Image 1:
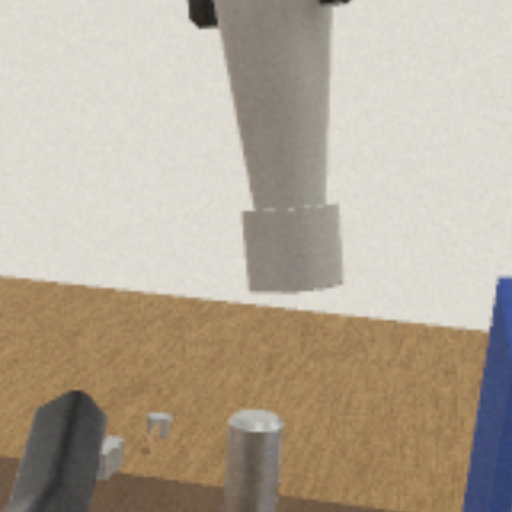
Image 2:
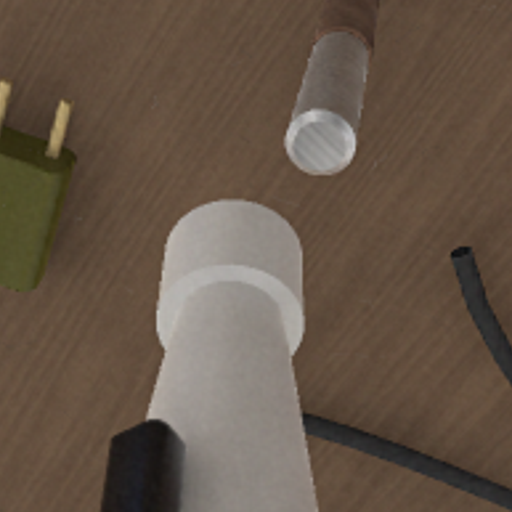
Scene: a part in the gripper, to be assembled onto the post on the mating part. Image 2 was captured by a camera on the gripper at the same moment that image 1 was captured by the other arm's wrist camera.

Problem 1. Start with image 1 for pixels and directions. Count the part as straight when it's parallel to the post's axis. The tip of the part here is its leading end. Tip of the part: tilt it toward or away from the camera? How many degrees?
Away, 5°

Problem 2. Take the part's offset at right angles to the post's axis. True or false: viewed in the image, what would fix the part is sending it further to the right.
False

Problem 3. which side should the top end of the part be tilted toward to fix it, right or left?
right

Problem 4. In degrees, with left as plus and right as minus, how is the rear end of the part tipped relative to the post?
+9°

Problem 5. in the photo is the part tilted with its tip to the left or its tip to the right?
right

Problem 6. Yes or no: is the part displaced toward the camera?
No
